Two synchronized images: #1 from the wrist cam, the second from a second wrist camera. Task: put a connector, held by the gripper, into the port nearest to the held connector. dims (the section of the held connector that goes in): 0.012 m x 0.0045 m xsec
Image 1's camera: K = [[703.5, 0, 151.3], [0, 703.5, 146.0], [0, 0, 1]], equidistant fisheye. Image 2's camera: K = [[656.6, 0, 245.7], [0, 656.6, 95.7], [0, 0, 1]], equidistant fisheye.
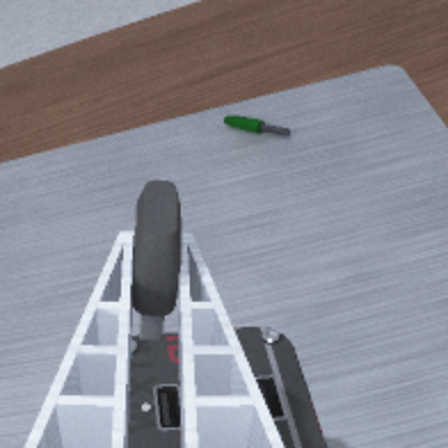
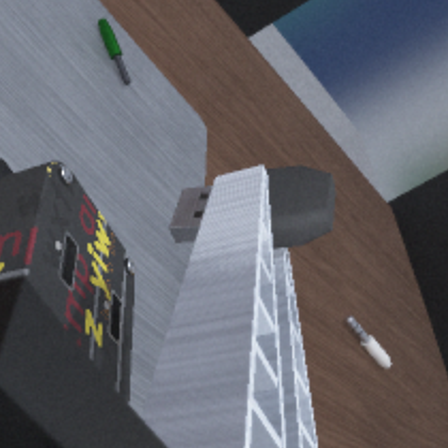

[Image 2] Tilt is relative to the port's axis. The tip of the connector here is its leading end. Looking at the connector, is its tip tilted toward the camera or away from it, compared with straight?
away
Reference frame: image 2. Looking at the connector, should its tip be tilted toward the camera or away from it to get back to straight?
toward
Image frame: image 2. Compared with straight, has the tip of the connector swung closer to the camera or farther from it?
farther
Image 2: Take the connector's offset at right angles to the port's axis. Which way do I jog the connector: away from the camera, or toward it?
away
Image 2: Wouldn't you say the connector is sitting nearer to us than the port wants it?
Yes
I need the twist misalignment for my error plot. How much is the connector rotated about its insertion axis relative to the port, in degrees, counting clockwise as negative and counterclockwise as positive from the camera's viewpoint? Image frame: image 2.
-5.2°
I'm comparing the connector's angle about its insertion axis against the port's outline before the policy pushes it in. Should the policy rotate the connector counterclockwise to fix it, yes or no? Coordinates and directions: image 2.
Yes.
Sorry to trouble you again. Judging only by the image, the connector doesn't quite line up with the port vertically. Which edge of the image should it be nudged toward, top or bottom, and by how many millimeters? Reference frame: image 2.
Bottom, 3.4 mm
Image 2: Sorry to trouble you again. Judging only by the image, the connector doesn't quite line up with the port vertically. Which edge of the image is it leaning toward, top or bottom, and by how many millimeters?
Top, 3.4 mm
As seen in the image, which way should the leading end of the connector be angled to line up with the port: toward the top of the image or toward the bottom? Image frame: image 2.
bottom
